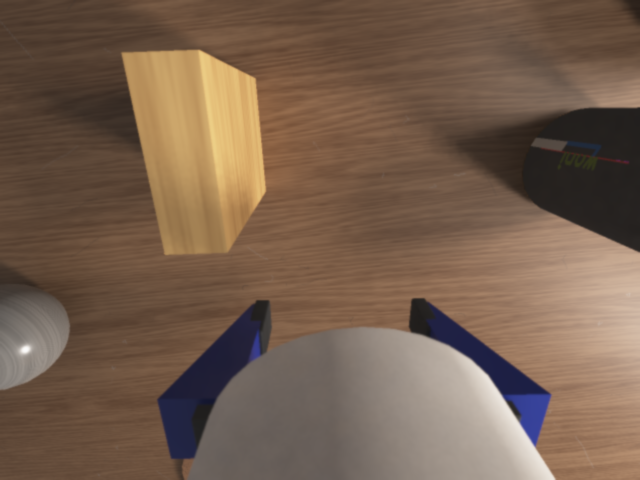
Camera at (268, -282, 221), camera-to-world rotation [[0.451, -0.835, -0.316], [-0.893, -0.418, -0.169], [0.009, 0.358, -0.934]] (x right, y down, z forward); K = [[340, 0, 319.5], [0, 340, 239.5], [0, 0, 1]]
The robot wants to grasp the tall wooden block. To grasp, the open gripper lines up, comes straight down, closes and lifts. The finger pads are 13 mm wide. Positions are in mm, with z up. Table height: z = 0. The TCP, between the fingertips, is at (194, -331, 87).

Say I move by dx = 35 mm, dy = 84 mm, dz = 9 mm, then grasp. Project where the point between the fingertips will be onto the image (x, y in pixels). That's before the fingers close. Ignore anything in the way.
(183, 166)

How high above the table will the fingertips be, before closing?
96 mm

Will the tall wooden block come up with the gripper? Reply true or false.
true

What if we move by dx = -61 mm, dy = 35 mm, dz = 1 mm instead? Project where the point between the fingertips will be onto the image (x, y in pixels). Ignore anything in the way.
(221, 380)

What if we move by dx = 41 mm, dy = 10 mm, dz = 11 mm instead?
(368, 237)

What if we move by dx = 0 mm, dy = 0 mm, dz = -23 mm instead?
(338, 288)

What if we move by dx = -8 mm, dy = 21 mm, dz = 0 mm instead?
(291, 310)
